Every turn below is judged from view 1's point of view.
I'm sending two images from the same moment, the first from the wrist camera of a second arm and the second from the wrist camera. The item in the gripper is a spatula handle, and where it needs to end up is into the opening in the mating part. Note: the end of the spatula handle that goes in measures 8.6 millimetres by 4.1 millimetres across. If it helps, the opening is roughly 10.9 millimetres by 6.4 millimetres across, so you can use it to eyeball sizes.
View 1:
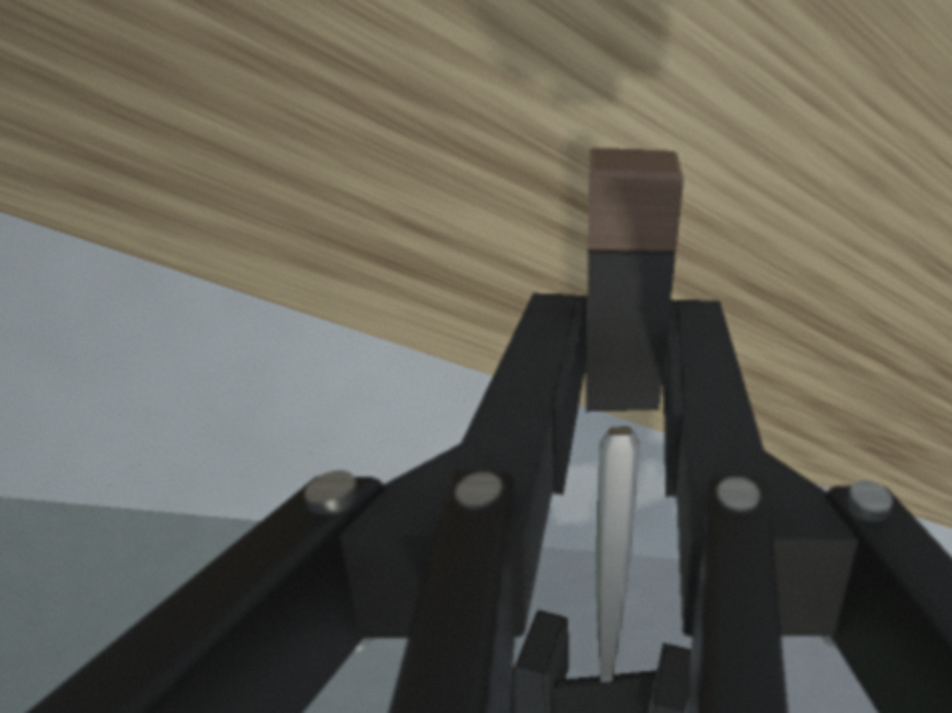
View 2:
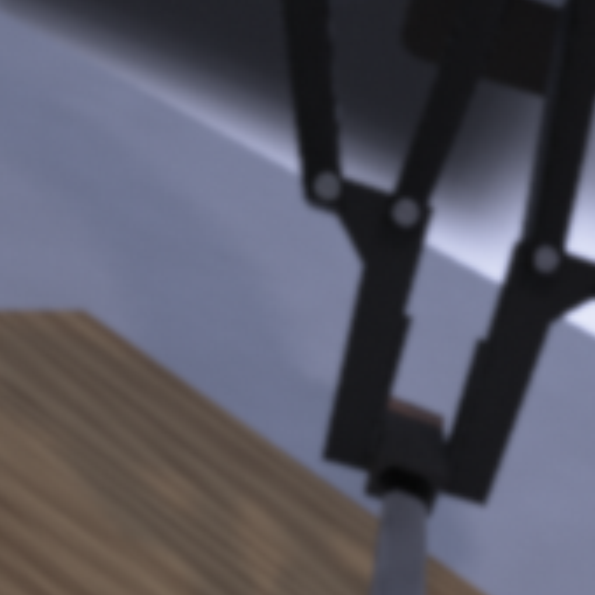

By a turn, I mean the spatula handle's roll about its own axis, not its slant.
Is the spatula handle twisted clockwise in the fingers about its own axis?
no
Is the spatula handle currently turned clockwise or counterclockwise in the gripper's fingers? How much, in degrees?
counterclockwise, 18°
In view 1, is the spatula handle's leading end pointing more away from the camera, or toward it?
toward
